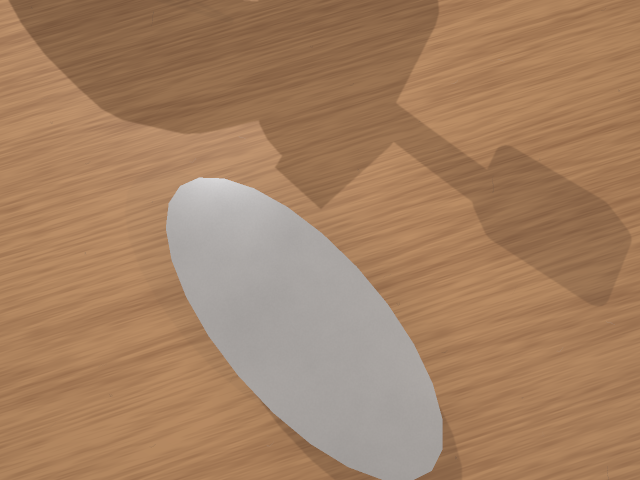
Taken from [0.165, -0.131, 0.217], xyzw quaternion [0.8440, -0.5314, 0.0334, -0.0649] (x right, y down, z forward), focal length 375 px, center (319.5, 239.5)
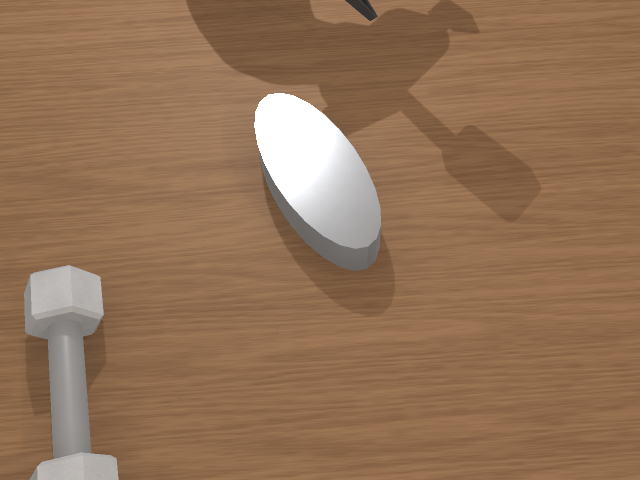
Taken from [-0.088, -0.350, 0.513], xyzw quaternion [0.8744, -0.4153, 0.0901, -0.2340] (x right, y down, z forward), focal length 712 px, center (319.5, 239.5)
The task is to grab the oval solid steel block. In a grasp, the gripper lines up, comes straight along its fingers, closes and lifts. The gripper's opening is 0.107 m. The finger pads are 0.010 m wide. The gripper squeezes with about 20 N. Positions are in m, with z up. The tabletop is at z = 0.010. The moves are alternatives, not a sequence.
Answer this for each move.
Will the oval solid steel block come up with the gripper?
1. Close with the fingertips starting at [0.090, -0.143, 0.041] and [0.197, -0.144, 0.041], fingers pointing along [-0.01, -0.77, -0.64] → No
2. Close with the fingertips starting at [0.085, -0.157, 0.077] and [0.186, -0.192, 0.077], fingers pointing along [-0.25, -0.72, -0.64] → No
